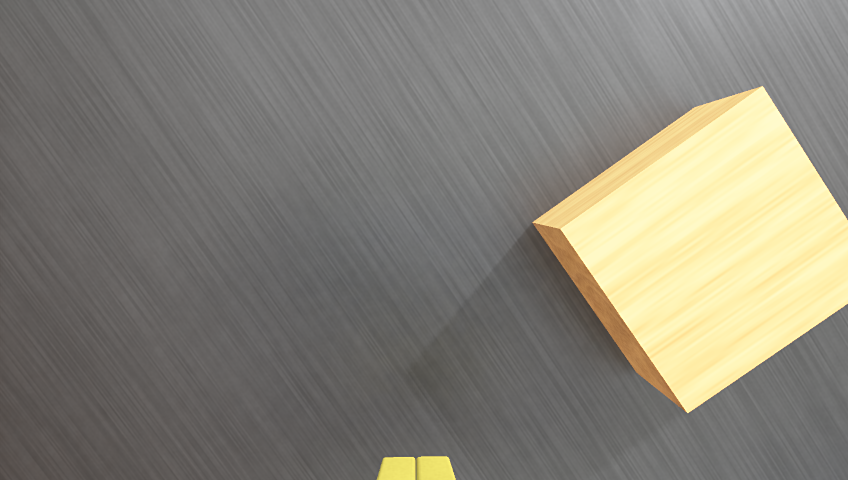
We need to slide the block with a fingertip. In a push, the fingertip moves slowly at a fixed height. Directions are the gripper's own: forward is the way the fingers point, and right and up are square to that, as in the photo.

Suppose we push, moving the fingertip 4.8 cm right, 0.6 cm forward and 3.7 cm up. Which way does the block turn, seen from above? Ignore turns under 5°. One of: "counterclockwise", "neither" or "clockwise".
neither

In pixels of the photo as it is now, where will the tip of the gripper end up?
[645, 292]

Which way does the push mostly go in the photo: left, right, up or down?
right
